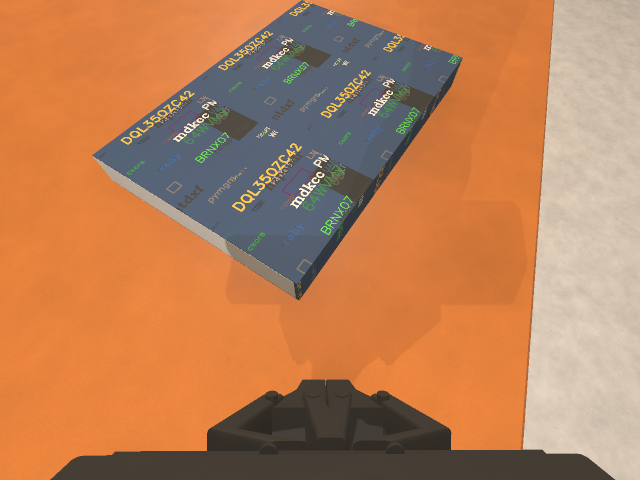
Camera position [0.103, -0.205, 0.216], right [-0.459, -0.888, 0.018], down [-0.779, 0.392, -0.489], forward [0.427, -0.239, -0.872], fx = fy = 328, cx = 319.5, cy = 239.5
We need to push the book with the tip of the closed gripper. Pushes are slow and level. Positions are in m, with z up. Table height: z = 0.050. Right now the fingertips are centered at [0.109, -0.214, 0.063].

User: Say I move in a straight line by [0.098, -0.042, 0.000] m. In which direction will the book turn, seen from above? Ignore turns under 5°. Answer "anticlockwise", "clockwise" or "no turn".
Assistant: clockwise

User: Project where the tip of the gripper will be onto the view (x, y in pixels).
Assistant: [311, 194]
